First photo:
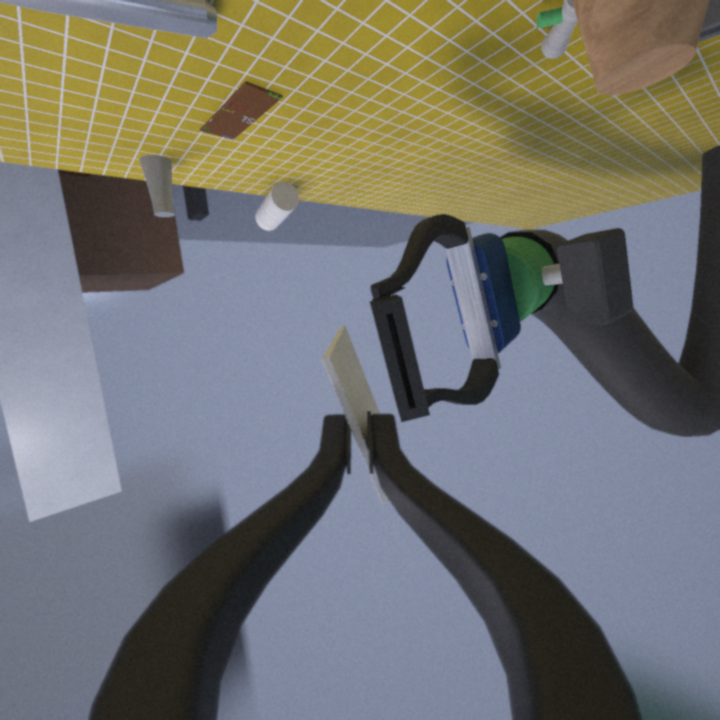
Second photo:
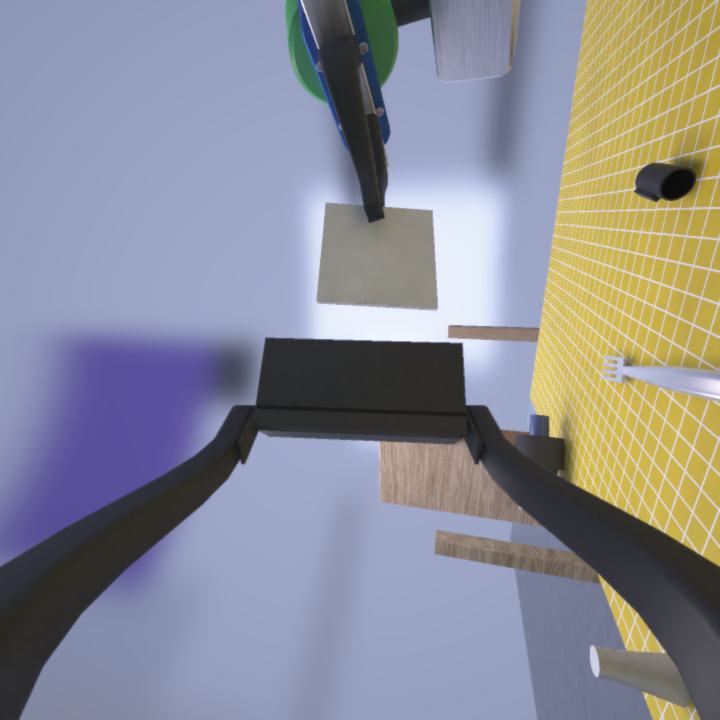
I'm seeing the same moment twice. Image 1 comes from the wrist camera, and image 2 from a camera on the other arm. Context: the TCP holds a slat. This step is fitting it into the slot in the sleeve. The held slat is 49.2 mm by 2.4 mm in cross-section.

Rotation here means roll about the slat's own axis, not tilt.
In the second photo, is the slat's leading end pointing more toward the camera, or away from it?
toward
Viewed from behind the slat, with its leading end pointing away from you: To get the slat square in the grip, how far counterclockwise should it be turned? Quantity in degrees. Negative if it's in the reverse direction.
-20
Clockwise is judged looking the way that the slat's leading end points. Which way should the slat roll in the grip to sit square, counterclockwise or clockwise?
clockwise
